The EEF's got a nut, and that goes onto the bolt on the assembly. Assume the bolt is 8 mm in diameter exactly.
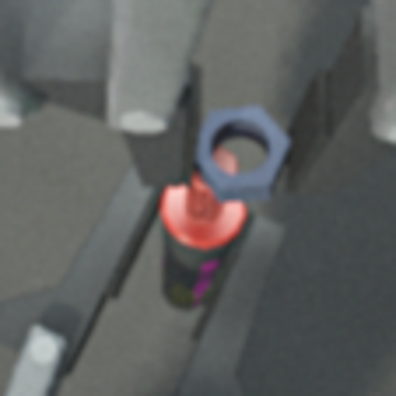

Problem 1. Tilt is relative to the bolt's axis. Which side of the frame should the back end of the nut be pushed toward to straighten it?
Right

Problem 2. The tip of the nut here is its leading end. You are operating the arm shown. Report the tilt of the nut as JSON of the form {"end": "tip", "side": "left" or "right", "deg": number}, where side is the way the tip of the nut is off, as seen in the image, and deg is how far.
{"end": "tip", "side": "right", "deg": 7}

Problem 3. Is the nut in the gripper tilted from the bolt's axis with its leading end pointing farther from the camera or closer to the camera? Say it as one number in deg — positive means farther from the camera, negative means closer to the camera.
-4

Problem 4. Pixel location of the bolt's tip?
(212, 167)

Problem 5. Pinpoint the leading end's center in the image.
(240, 164)

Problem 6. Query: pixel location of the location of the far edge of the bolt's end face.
(218, 145)

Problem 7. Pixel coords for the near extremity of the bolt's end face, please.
(206, 189)

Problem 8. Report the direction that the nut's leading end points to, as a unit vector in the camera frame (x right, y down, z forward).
[0.11, 0.43, 0.90]

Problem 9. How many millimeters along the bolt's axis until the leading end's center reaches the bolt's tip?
2 mm

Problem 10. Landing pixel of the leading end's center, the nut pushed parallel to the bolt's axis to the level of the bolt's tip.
(238, 167)

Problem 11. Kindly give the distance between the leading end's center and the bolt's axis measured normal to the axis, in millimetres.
4
